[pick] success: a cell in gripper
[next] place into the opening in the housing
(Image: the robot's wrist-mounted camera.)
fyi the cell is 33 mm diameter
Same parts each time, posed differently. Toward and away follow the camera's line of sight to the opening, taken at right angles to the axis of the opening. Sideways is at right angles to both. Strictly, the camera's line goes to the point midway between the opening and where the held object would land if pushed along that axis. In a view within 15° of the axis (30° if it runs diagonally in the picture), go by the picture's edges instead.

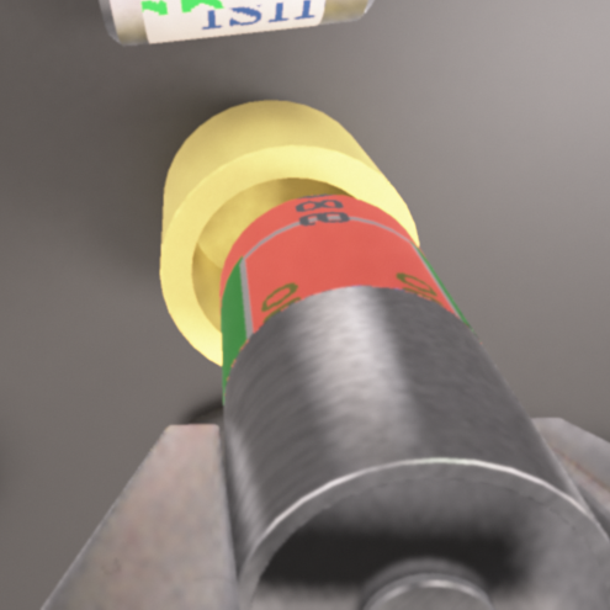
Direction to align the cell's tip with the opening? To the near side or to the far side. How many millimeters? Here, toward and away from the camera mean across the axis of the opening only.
far side, 0.6 mm

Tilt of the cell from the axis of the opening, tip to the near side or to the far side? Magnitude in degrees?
far side, 1 deg

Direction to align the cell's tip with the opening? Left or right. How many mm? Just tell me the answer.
left, 4.0 mm

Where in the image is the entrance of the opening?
(289, 270)

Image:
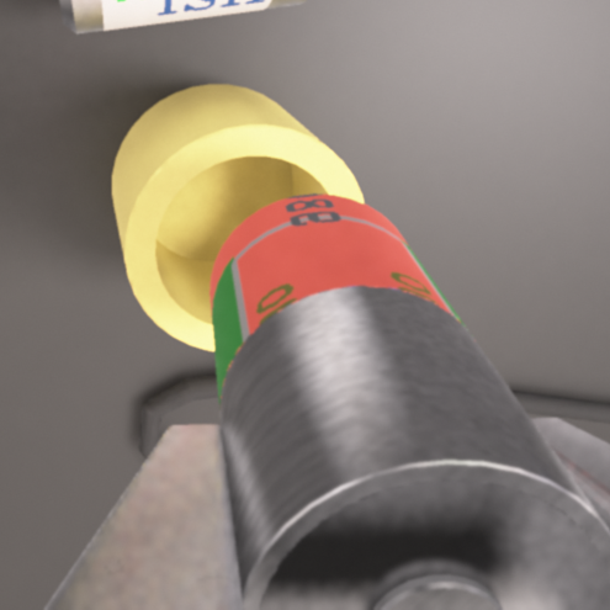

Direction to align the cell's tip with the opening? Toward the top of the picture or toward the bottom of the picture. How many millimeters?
down, 0.4 mm

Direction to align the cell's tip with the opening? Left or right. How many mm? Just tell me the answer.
left, 5.8 mm

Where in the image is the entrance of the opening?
(249, 245)

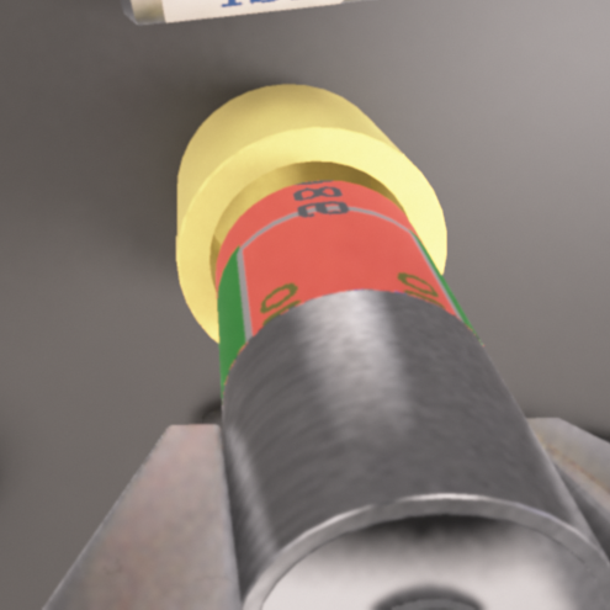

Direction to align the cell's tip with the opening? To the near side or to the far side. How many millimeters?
far side, 0.7 mm

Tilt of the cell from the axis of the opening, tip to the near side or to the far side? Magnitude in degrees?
near side, 4 deg

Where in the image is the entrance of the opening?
(311, 258)

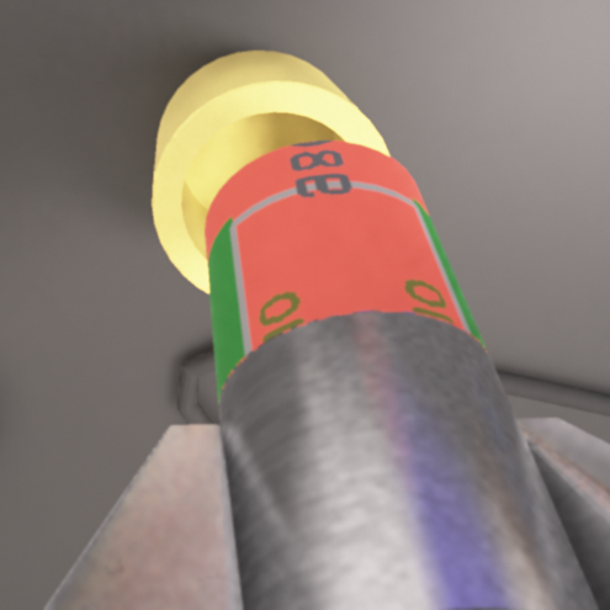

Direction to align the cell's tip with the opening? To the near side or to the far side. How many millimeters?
far side, 4.4 mm

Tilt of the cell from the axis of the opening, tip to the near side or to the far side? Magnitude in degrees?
near side, 20 deg

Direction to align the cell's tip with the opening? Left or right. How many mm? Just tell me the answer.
left, 4.5 mm

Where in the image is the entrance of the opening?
(273, 201)

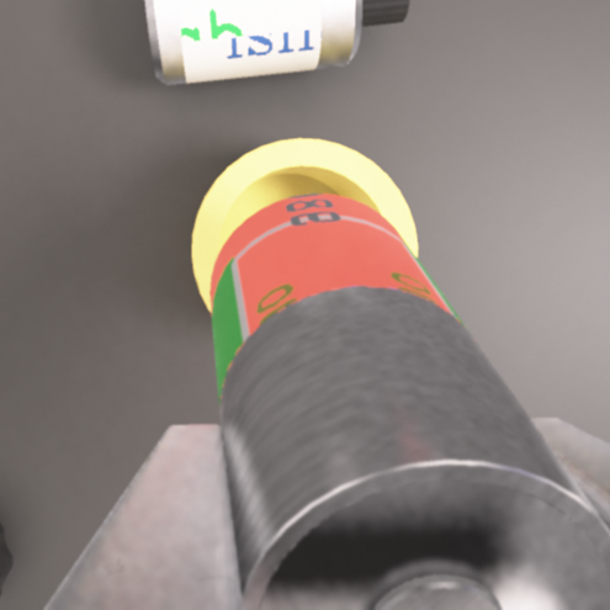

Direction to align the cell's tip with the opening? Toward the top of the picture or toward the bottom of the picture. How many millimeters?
up, 4.7 mm

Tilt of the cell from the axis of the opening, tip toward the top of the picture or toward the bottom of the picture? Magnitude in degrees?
up, 22 deg

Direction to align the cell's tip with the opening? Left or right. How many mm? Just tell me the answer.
right, 2.9 mm

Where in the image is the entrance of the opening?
(304, 250)

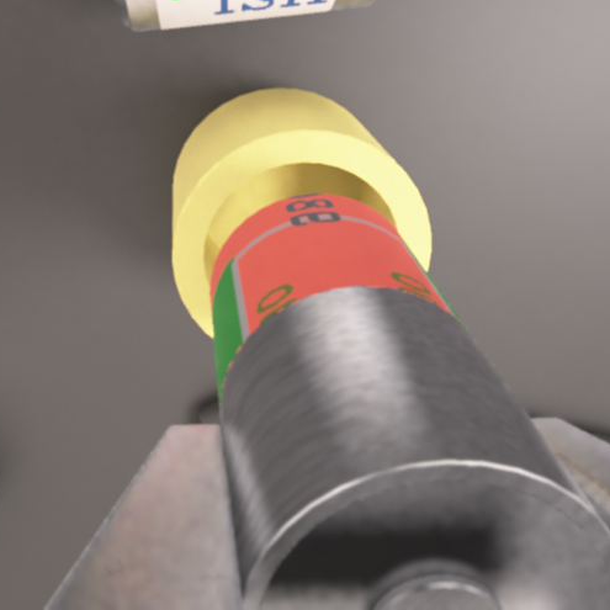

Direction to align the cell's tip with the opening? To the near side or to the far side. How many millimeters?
near side, 0.2 mm

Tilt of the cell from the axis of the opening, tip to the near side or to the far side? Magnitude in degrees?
0 deg

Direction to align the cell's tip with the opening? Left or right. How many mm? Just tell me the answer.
right, 0.4 mm

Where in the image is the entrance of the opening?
(301, 255)

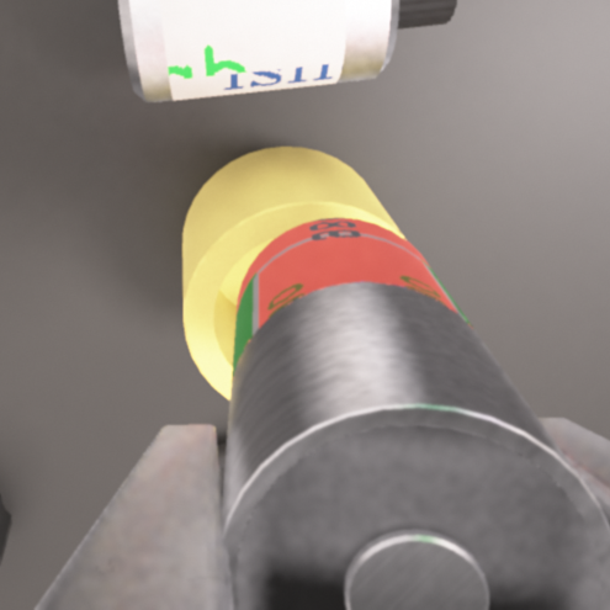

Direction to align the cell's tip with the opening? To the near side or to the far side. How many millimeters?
far side, 7.3 mm

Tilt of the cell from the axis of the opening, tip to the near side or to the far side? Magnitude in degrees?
far side, 9 deg

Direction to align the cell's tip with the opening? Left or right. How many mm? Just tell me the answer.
left, 5.1 mm

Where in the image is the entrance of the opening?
(307, 317)

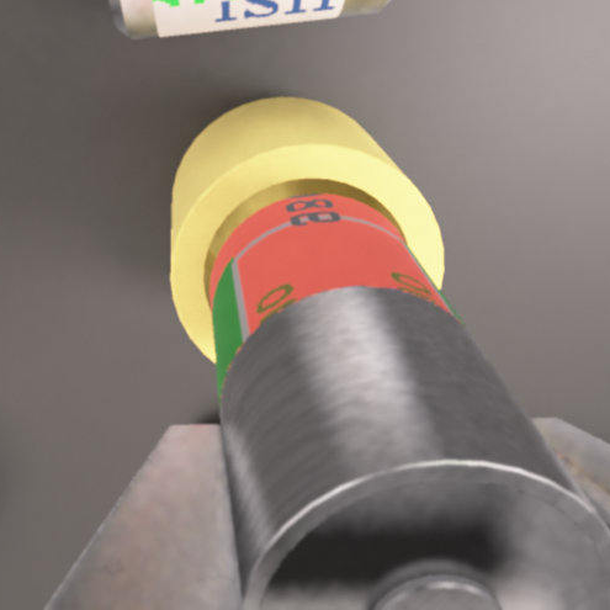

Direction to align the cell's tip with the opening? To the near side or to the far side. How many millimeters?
0.0 mm

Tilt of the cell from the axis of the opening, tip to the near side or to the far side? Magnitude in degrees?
0 deg

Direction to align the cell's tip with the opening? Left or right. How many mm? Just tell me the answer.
0.0 mm

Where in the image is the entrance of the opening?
(307, 275)
